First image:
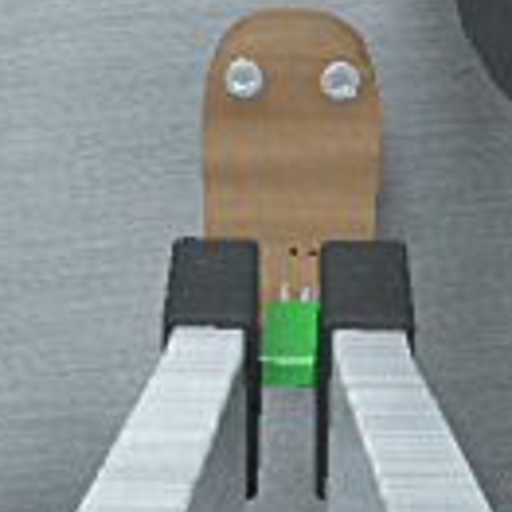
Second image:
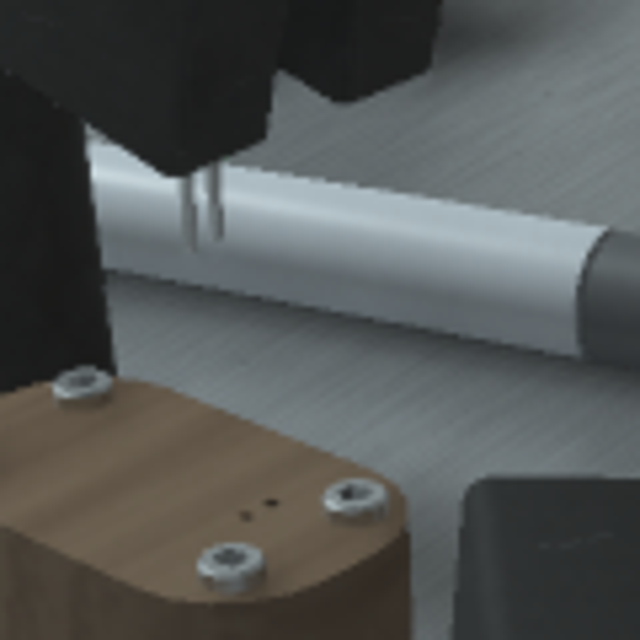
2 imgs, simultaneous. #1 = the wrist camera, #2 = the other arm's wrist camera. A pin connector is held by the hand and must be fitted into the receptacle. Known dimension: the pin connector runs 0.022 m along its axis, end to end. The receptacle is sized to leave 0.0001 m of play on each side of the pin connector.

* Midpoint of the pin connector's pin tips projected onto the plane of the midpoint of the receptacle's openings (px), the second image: [224, 503]
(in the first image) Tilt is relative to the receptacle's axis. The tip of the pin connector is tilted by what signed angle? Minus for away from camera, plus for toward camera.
+4°
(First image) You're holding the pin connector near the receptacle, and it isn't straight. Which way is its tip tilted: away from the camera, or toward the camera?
toward
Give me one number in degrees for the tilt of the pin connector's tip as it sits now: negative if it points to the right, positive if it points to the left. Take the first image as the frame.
-2°
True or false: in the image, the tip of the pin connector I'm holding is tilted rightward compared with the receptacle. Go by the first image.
True
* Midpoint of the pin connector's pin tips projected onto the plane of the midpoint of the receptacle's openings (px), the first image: [295, 235]
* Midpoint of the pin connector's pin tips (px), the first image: [295, 288]
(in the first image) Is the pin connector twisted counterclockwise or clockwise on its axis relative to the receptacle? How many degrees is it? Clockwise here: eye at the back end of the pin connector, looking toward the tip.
Unclear from this view: probably between 19° clockwise and 18° counterclockwise. A closer look or another angle would help.
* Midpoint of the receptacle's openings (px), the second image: [260, 508]
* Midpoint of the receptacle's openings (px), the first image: [303, 253]
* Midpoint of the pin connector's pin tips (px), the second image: [204, 244]
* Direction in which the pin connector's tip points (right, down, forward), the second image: [0.05, 0.82, 0.57]
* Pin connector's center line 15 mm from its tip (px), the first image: [289, 344]
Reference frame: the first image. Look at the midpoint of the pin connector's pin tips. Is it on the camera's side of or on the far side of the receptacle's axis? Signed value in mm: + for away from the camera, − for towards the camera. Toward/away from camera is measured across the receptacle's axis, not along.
-2.8
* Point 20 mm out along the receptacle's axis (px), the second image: [242, 256]
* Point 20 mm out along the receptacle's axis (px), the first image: [303, 307]
